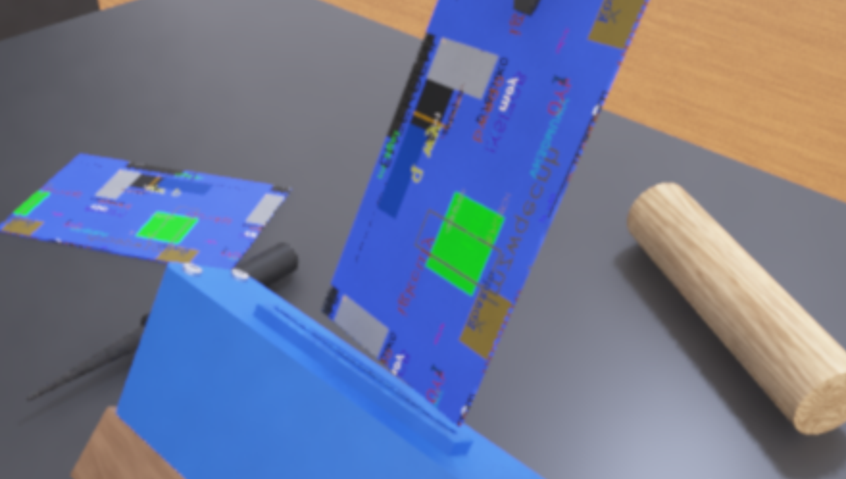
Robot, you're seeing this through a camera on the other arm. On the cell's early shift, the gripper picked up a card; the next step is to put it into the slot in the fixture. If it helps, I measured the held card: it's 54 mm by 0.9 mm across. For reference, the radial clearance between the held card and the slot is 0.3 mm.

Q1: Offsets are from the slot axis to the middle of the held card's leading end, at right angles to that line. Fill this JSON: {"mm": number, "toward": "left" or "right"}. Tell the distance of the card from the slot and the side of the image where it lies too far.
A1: {"mm": 5, "toward": "right"}
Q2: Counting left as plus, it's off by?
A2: -5 mm
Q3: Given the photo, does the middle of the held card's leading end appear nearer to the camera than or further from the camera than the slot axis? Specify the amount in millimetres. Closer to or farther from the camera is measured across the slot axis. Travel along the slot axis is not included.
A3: 2 mm further
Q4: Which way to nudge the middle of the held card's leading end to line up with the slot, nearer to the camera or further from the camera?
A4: nearer
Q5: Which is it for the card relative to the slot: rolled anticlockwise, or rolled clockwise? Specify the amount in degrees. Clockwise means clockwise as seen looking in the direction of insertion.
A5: 14° clockwise
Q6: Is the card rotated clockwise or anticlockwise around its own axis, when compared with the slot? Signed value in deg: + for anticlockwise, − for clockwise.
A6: -14
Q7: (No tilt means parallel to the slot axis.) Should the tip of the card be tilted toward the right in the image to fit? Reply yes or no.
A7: no
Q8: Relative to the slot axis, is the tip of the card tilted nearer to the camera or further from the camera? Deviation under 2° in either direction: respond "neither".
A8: neither
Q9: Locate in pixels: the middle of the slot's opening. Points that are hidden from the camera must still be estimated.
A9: (358, 365)
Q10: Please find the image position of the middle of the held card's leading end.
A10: (383, 363)
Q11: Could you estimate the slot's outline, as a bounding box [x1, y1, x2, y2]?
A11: [275, 308, 455, 431]
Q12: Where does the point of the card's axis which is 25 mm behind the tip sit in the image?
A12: (428, 253)
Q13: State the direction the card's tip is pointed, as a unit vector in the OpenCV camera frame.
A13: [-0.36, 0.89, 0.28]
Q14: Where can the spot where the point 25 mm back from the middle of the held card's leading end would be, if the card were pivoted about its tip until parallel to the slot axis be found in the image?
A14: (431, 254)
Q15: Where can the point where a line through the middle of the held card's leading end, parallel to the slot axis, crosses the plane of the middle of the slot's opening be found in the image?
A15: (380, 371)
